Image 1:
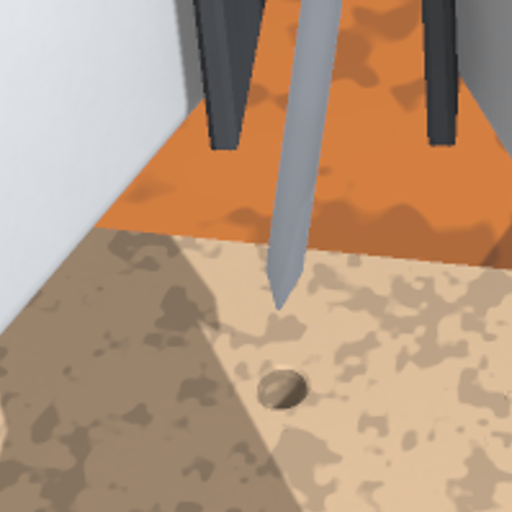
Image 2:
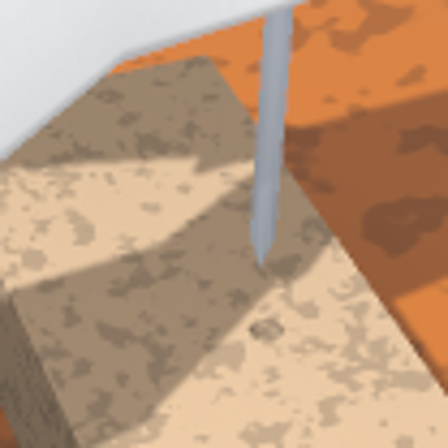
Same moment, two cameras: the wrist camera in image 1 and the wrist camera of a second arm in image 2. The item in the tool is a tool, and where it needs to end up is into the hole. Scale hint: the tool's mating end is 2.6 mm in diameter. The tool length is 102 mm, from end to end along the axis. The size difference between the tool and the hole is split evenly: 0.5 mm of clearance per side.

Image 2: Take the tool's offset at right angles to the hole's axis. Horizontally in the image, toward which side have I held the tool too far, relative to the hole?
The left.

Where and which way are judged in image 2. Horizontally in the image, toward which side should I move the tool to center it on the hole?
The right.

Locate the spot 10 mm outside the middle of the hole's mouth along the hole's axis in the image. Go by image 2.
(266, 254)

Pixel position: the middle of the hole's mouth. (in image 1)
(281, 386)

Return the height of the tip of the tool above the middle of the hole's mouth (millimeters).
9.1 mm

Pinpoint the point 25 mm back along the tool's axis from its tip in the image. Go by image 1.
(316, 38)

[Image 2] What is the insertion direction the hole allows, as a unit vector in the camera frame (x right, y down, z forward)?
[0.00, 0.70, 0.71]

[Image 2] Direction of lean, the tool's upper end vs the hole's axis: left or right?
Right

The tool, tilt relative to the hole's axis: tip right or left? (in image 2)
Left

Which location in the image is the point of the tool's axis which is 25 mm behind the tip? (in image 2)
(274, 69)

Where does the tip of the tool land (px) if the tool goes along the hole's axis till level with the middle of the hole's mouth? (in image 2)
(261, 330)

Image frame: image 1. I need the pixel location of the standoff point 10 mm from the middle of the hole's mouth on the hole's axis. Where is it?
(279, 290)

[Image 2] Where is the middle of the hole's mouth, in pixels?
(267, 327)

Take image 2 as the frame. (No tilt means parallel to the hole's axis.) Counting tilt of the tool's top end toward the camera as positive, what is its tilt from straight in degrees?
6°

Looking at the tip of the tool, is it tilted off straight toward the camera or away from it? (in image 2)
Away

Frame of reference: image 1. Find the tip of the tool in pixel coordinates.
(278, 307)

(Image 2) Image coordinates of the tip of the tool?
(260, 263)

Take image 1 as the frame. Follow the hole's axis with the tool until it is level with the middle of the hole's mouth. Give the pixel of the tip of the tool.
(281, 395)
